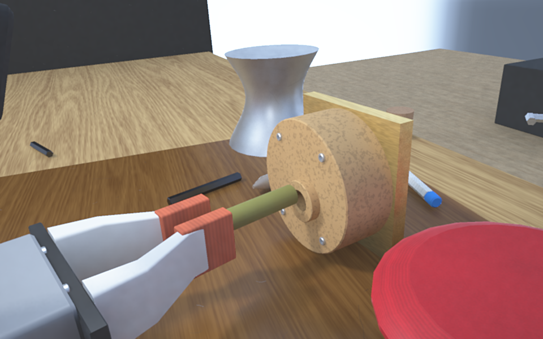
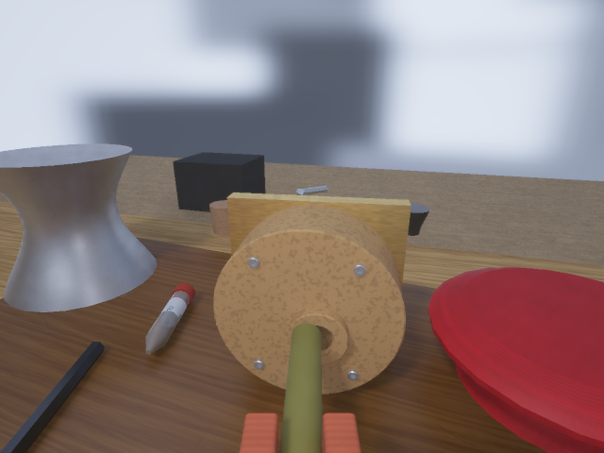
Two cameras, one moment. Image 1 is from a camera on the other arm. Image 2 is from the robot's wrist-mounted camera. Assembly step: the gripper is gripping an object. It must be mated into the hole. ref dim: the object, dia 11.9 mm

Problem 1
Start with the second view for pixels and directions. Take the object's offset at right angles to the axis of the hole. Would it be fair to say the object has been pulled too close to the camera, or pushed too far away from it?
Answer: pulled

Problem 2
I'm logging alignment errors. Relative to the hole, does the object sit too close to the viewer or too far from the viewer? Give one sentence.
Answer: It sits too close to the viewer.

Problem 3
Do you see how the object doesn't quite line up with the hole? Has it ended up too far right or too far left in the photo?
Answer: It's ended up too far left.

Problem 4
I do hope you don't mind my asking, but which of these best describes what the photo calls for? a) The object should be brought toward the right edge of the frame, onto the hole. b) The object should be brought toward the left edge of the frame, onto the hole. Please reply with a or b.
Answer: a
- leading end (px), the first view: (291, 194)
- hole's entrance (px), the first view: (298, 201)
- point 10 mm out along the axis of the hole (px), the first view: (284, 206)
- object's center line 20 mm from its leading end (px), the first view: (263, 205)
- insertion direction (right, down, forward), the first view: [0.86, -0.25, 0.45]
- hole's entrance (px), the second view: (317, 340)
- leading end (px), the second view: (306, 335)
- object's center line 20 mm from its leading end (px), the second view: (304, 371)
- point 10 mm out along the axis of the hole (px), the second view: (314, 356)
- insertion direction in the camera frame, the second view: [0.15, -0.36, 0.92]
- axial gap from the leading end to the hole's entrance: 2 mm
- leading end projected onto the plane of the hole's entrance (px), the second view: (307, 332)
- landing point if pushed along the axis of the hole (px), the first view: (294, 193)

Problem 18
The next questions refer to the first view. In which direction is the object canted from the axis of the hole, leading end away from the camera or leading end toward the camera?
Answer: away
